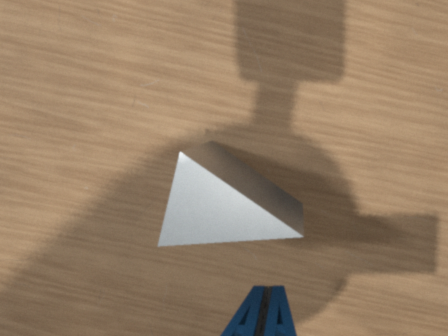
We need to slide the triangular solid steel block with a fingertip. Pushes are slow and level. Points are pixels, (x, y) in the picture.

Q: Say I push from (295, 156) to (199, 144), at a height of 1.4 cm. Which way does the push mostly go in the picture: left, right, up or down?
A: left

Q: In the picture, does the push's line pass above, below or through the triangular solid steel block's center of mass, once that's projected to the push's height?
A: Above it

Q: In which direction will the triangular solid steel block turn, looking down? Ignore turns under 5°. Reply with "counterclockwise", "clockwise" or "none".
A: counterclockwise
